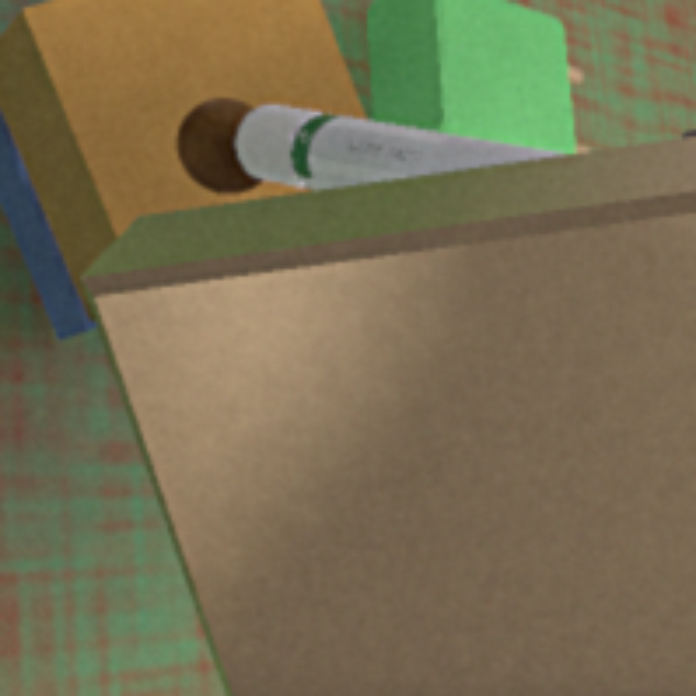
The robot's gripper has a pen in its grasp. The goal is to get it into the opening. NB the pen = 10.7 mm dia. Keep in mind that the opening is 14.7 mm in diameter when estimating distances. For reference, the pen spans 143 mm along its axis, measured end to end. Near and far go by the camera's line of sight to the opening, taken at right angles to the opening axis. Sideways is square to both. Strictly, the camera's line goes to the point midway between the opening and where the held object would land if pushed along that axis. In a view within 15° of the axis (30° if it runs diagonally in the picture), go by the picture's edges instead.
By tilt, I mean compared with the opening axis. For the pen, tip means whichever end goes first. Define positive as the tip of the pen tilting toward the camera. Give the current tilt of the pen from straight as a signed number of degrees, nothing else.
6
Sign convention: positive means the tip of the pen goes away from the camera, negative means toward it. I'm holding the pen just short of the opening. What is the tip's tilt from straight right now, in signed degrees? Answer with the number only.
-6
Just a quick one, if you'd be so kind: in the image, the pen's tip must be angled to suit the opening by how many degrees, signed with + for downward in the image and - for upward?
+20°
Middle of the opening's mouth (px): (227, 146)
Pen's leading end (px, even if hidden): (266, 141)
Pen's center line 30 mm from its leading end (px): (394, 166)
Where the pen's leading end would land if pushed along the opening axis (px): (233, 158)
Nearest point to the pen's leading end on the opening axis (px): (259, 128)
